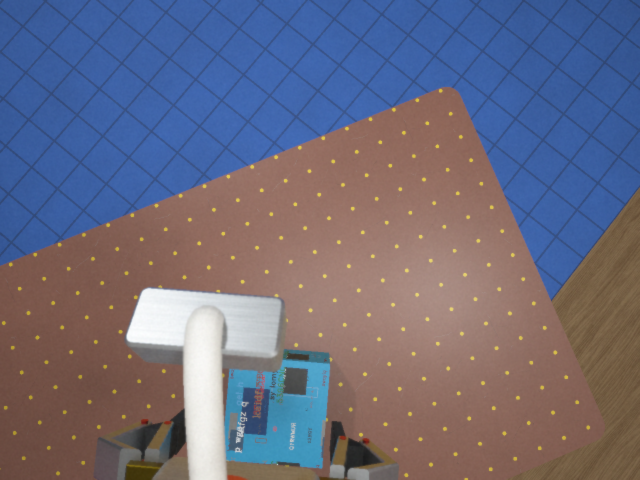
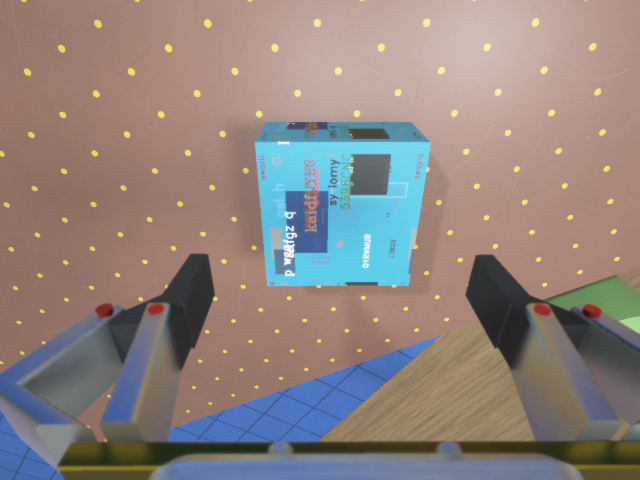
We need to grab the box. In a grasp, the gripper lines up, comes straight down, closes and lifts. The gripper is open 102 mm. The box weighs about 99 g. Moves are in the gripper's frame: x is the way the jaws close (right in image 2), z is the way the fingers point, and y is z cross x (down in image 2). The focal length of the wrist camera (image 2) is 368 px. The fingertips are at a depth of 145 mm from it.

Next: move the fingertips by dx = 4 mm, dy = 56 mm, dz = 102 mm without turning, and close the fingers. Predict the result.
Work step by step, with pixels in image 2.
Open fingertips: (263, 255) and (407, 256)
Their height above the table: 18 mm
Way in: clear.
The fingers overlap it by 29 mm from their tips.
Width at the pads: 91 mm
Once gripped, the pads press on it head-on.
Weight: about 99 g
Center of mass: (338, 205), 43 mm horizontally from the middle of where it's gripped
The pads can hold that.
Answer: It's held firmly, and lifts cleanly.
